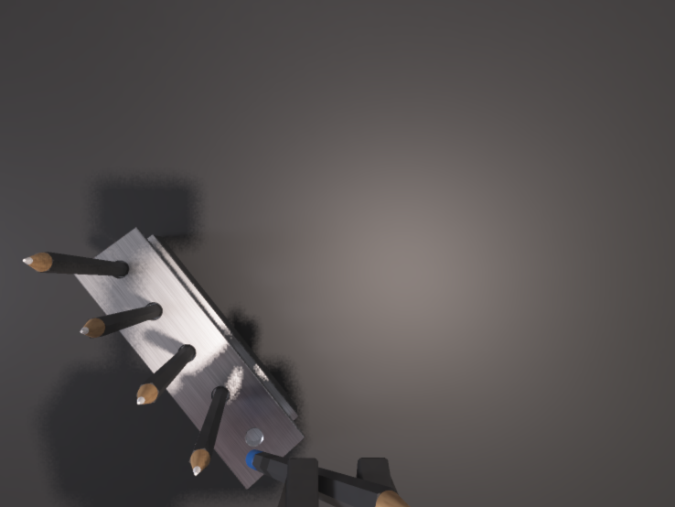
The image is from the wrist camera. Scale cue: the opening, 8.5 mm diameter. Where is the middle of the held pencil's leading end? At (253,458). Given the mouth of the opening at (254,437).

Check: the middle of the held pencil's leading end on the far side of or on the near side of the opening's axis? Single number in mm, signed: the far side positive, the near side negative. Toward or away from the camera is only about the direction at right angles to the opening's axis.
-3.0
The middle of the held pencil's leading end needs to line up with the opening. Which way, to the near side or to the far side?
Far side
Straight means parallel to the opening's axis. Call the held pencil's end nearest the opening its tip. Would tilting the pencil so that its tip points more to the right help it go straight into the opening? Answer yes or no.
yes
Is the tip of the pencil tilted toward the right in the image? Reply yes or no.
no
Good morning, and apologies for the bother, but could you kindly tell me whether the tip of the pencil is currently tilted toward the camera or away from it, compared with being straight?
Away
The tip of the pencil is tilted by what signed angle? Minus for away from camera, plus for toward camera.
-16°
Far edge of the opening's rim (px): (253,445)
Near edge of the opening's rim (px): (254,428)
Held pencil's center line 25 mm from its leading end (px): (268,464)
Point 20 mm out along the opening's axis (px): (253,452)
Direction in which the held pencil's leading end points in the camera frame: [-0.36, 0.37, 0.86]
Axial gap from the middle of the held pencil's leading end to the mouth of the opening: 34.2 mm
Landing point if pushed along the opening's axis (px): (253,431)
